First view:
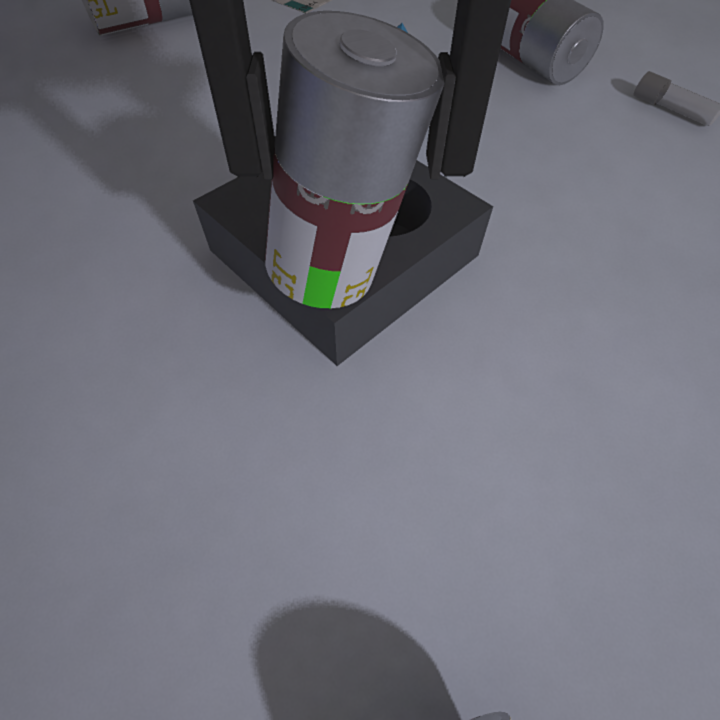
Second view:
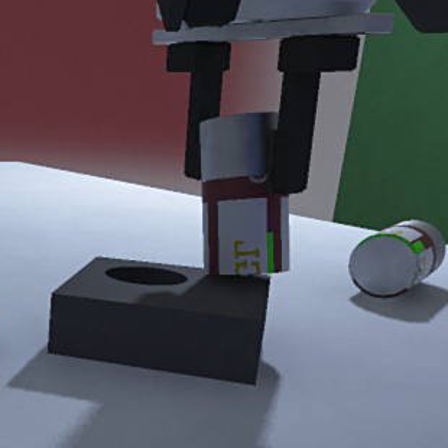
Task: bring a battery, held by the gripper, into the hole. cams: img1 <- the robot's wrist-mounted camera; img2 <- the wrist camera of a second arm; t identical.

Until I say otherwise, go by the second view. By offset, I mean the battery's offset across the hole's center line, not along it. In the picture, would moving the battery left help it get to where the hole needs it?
Yes
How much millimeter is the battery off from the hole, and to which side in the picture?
39.0 mm to the right
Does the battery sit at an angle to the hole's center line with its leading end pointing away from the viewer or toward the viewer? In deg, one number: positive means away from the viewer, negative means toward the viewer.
-9.2
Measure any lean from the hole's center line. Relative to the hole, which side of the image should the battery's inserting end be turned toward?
Left
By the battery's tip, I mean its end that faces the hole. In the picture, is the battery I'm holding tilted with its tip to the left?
No
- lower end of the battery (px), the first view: (320, 266)
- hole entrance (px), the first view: (383, 203)
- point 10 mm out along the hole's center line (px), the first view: (385, 178)
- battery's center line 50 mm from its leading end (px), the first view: (355, 105)
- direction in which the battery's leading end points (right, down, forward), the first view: [-0.22, 0.52, 0.82]
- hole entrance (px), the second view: (146, 275)
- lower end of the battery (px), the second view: (245, 272)
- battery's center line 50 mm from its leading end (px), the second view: (243, 147)
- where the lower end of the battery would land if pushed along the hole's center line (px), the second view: (244, 281)
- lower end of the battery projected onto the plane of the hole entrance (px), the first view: (320, 274)
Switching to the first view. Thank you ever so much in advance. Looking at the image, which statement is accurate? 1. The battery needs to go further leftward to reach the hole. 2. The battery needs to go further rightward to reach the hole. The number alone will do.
2
